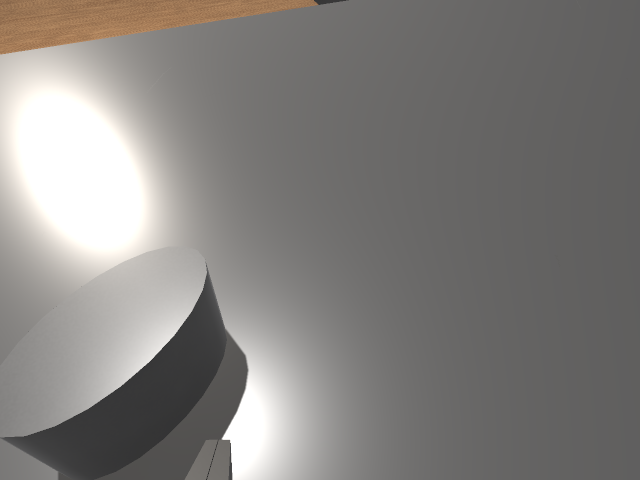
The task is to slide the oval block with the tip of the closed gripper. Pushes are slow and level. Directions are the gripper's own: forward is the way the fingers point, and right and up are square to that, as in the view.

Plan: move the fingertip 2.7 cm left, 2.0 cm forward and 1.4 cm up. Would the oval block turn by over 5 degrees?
No
